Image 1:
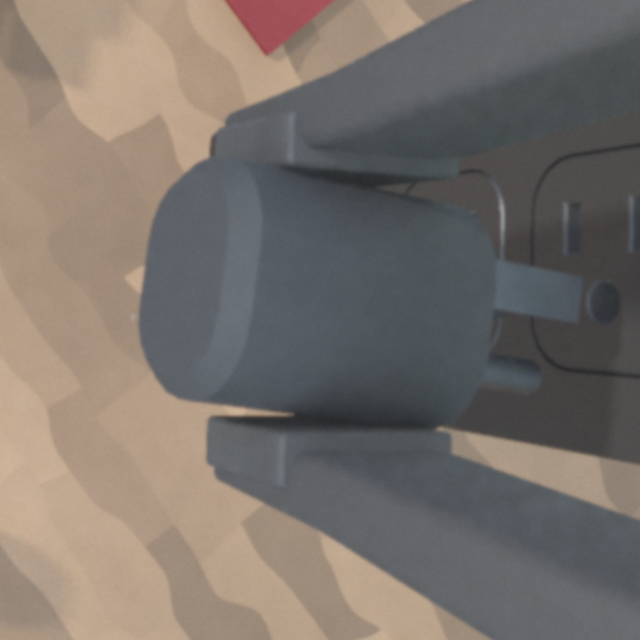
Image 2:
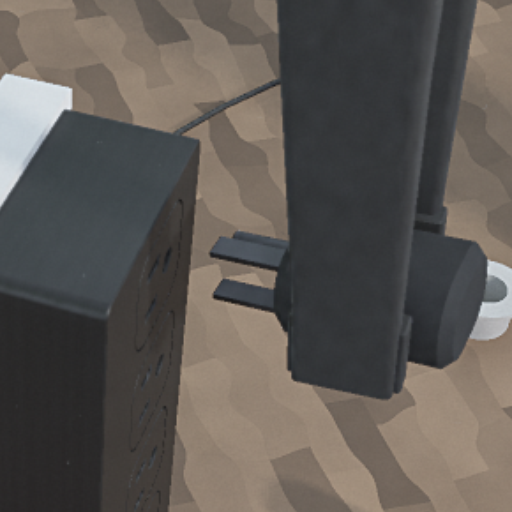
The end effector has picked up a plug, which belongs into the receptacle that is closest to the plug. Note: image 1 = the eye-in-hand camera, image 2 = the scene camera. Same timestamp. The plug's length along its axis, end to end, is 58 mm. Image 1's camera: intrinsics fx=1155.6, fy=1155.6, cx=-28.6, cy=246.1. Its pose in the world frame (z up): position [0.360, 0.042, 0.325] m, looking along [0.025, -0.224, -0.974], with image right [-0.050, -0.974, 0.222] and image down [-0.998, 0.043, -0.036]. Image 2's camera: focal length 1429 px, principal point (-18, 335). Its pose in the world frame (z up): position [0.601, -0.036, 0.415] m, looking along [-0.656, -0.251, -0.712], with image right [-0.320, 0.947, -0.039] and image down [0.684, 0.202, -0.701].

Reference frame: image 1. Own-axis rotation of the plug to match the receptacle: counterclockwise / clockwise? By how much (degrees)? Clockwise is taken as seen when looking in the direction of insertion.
counterclockwise, 1°
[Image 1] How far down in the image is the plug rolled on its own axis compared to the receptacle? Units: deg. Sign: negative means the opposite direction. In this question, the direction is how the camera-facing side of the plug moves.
+1
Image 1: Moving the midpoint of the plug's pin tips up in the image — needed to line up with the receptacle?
yes
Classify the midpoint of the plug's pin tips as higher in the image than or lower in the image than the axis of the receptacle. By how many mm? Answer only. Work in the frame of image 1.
lower, 10.9 mm
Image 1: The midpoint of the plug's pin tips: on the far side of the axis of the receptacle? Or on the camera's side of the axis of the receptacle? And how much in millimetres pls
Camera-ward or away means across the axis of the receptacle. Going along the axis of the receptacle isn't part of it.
camera's side, 1.9 mm
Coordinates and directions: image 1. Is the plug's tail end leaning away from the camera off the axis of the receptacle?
no
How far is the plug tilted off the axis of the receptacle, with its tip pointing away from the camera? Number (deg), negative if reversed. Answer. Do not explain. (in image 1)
+8
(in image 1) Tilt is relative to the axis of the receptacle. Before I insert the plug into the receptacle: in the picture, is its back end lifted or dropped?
Lifted
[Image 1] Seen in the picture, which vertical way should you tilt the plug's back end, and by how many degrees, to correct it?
Down, 6°
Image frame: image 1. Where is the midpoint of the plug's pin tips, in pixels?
(535, 335)
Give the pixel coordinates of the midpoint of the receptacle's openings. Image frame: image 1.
(603, 261)
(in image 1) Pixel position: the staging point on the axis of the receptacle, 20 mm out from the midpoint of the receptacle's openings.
(481, 255)
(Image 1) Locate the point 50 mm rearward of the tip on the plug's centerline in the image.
(233, 283)
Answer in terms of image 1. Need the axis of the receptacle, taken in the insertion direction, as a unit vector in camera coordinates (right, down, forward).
[0.97, 0.04, 0.22]
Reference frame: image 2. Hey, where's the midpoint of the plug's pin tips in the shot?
(224, 254)
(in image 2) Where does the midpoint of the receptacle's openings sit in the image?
(159, 275)
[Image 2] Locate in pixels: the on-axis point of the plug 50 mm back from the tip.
(435, 300)
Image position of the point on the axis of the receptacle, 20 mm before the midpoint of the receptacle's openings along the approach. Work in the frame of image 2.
(241, 297)
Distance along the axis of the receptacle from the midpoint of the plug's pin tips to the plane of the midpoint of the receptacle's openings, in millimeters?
12.4 mm
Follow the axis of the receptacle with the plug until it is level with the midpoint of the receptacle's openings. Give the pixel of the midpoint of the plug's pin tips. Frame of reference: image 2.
(174, 241)
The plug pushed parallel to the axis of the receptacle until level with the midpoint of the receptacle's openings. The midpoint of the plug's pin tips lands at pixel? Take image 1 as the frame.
(611, 337)
